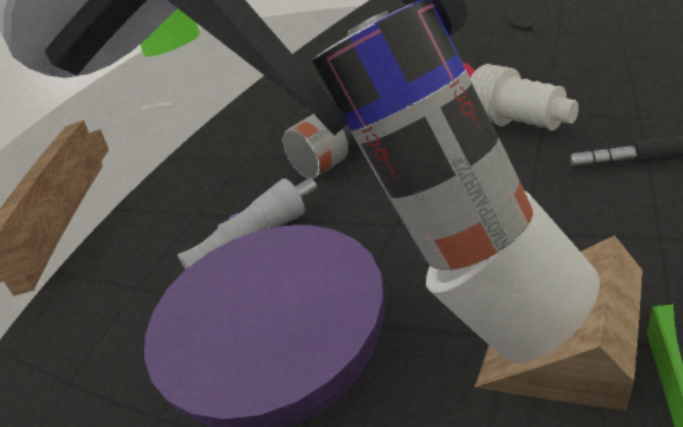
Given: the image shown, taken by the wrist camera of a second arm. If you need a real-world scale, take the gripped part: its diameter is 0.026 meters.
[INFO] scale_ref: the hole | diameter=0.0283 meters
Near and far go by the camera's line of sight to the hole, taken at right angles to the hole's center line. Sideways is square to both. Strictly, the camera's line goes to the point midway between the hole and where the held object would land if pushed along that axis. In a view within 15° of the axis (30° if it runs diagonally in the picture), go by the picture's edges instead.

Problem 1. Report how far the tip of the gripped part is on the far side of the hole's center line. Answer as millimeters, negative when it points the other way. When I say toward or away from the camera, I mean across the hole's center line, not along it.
-16.4
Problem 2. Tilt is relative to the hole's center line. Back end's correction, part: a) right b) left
b
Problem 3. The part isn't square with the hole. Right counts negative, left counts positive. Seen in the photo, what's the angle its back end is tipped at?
-14.4°
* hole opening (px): (475, 238)
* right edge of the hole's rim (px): (515, 199)
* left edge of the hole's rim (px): (435, 276)
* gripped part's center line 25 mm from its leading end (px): (426, 135)
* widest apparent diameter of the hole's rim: 111 px
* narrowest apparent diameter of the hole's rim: 37 px
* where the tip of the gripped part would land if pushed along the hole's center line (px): (496, 251)
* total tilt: 15.4°
